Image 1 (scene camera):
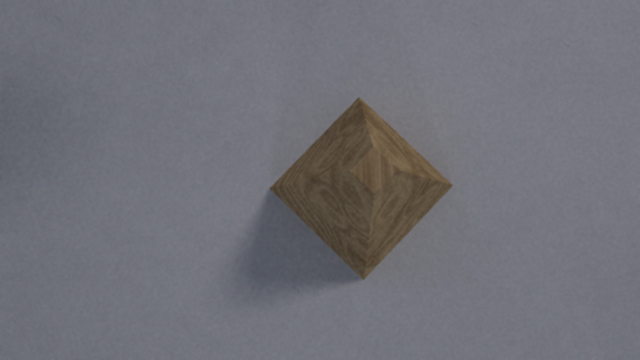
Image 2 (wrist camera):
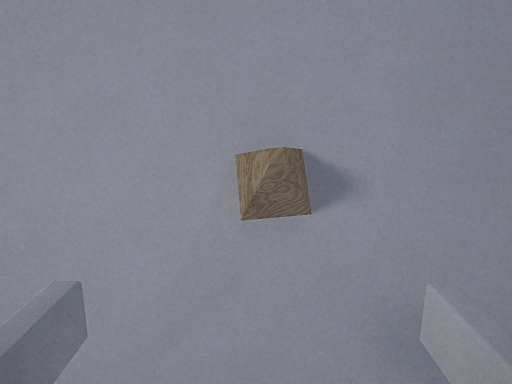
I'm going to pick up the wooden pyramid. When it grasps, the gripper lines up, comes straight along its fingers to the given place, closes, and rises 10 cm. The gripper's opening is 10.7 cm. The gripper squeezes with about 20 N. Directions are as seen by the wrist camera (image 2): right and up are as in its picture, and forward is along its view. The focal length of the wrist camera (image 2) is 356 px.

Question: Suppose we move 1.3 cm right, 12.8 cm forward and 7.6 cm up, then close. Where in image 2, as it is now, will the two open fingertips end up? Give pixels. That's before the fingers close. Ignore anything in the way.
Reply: [195, 134] and [352, 135]

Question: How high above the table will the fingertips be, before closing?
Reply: 4.7 cm

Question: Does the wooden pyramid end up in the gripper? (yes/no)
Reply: no
